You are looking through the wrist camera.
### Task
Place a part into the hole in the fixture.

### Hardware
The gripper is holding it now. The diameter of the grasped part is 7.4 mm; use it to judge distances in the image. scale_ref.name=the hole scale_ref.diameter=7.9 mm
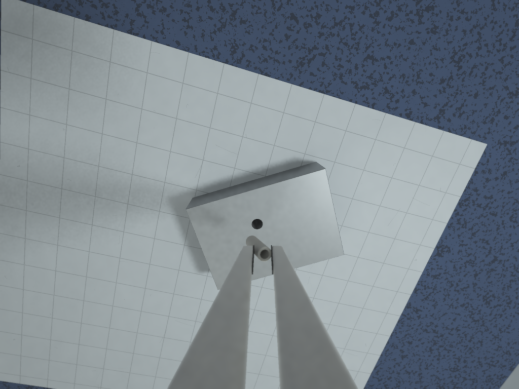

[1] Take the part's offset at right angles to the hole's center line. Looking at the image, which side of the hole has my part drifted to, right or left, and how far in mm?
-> Left, 4.2 mm

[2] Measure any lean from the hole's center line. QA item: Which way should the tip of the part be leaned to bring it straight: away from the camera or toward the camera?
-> The tip should be leaned 13° toward the camera.

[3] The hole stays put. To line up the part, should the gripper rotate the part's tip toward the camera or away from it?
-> Rotate the tip 13° toward the camera.

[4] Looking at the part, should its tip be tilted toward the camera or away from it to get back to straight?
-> toward

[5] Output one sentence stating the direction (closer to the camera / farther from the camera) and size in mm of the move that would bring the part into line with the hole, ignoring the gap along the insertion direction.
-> Move it 1.4 mm farther from the camera.

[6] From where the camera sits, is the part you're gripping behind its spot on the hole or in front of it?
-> In front

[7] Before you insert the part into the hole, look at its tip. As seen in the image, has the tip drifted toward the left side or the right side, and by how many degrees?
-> The left side, 13 degrees

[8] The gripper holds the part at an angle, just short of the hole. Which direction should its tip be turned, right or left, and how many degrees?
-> Right, 13 degrees
